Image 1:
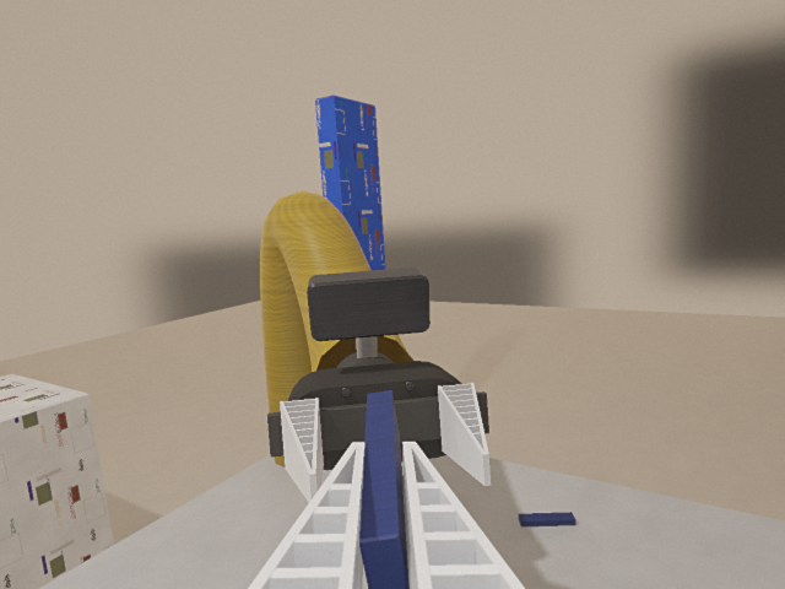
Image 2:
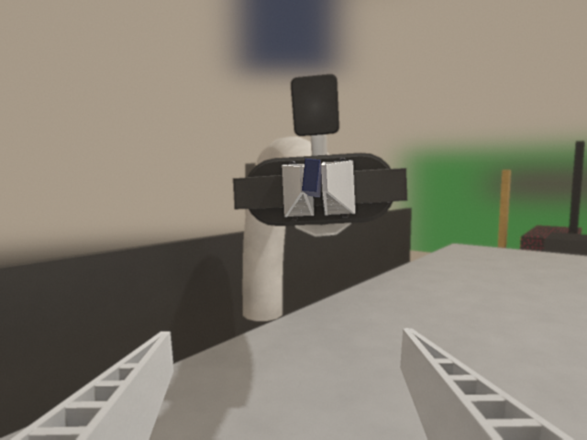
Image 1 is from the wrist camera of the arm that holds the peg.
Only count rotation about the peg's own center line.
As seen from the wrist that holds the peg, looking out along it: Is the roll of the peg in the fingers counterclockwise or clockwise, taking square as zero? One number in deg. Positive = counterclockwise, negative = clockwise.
9
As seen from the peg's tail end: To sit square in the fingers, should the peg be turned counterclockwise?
No
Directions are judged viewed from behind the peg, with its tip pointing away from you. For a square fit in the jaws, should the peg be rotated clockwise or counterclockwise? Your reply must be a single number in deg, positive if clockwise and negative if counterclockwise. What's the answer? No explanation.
9
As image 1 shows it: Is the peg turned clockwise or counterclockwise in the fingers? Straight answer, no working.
Counterclockwise
